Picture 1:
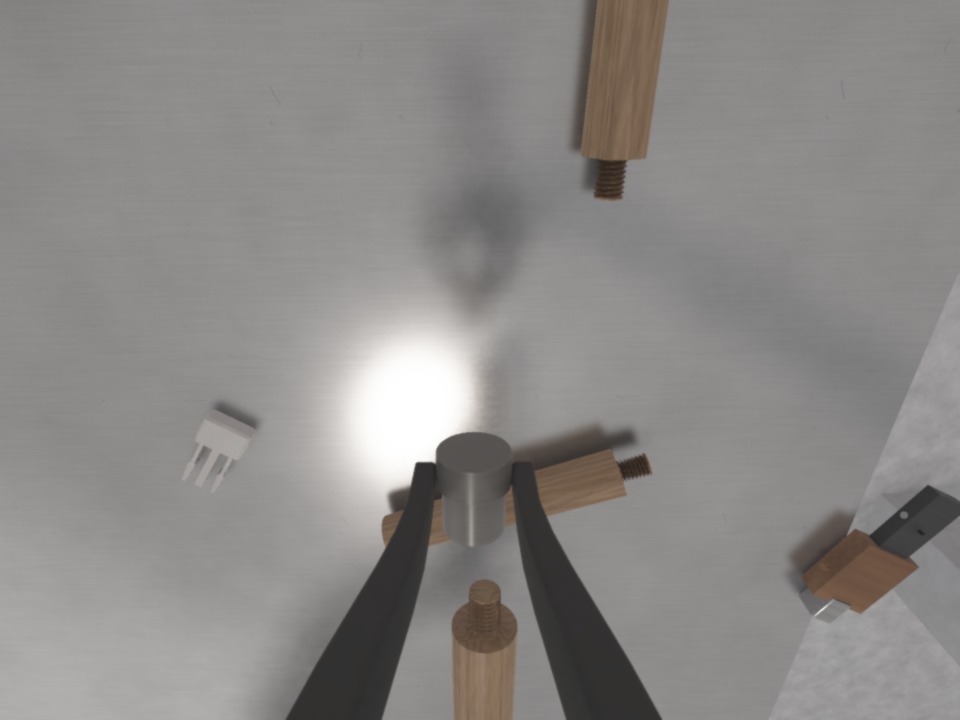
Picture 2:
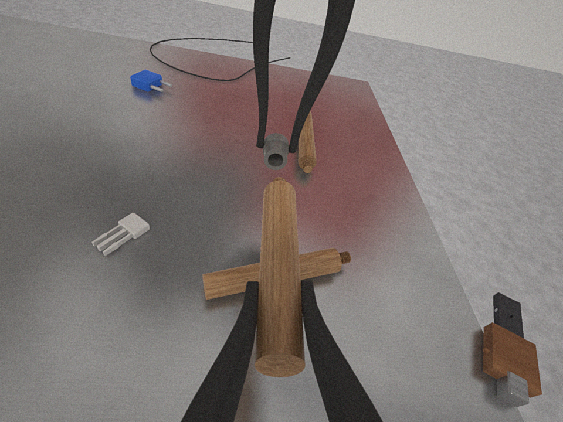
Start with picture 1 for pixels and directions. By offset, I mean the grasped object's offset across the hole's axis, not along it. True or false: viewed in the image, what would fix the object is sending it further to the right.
False
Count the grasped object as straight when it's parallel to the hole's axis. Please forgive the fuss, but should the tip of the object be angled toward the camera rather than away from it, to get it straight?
Yes
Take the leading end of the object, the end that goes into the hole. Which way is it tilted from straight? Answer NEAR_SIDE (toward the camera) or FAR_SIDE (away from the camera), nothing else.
FAR_SIDE
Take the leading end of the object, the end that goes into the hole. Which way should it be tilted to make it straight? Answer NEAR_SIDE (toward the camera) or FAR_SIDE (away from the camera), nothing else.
NEAR_SIDE
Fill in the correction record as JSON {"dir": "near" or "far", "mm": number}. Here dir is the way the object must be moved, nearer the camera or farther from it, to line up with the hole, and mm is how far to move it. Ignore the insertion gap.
{"dir": "near", "mm": 2}
